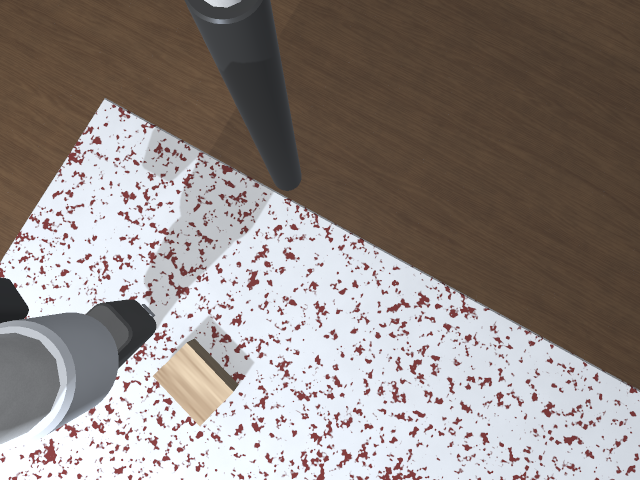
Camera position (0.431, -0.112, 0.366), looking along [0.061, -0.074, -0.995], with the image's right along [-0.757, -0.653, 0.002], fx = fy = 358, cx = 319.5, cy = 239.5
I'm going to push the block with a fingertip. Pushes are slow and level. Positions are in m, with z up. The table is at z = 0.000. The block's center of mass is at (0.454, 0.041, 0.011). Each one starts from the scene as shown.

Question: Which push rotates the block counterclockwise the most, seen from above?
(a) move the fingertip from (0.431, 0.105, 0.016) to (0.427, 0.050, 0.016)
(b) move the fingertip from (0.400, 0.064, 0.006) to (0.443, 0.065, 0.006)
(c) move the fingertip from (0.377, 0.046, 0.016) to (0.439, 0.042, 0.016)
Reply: (a)

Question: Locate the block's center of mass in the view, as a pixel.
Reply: (197, 380)
